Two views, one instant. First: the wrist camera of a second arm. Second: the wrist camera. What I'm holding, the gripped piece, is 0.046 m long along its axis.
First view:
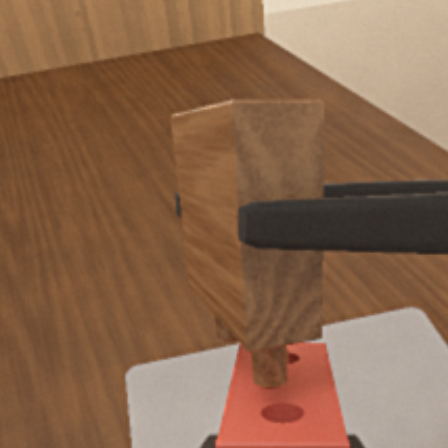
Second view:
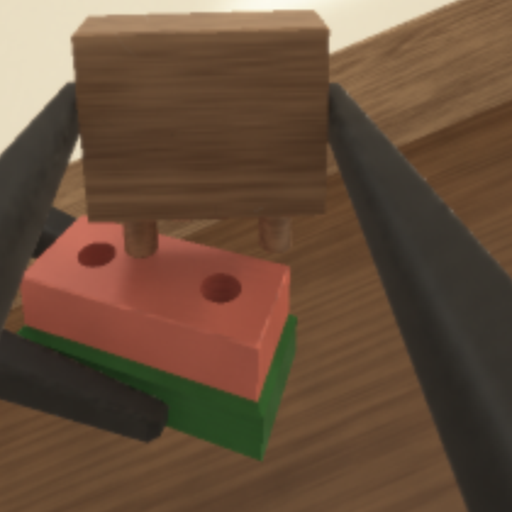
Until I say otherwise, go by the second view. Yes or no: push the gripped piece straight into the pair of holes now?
No. Tilt the gripped piece's tail end 2 degrees to the near side, pivoting on its leading end. Turn it 22 degrees clockwise, as seen from its tail end. Shift the gripped piece 10.2 mm left and 3.2 mm to the near side. Then push it straight in.
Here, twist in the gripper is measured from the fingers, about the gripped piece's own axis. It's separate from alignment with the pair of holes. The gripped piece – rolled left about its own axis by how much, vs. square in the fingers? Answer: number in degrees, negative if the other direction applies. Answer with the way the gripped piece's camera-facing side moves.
0
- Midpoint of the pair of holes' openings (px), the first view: [282, 382]
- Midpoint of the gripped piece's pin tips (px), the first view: [248, 357]
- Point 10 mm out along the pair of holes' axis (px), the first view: [282, 333]
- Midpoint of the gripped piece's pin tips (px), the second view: [208, 247]
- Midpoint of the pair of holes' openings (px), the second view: [156, 270]
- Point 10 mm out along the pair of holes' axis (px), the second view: [154, 225]
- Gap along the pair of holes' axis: 2.1 mm
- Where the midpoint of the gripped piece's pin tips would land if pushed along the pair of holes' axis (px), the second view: [208, 256]
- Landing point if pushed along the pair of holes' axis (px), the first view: [248, 366]
